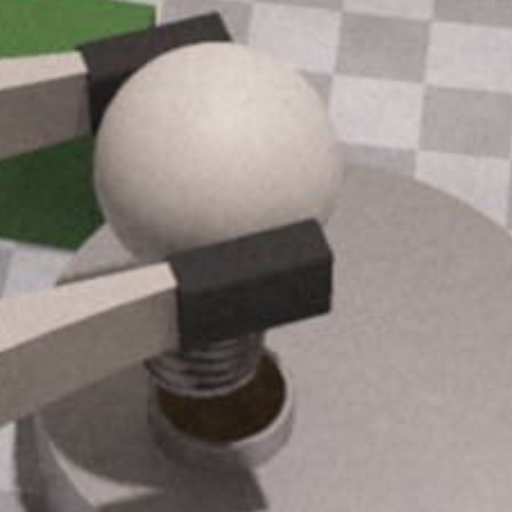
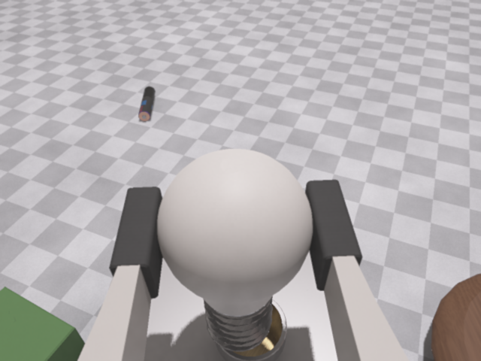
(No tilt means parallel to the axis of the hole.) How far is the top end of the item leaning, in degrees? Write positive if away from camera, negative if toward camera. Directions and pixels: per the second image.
+3°

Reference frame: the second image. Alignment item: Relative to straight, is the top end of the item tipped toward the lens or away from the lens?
The top end is tipped 3° away from the lens.

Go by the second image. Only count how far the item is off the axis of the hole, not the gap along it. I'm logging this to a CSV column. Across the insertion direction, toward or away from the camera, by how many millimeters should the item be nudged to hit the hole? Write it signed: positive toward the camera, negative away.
-3.3

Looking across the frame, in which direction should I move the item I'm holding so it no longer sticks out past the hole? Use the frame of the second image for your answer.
To the right.

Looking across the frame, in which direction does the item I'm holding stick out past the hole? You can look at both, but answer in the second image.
To the left.

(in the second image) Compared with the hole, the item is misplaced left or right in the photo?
Left
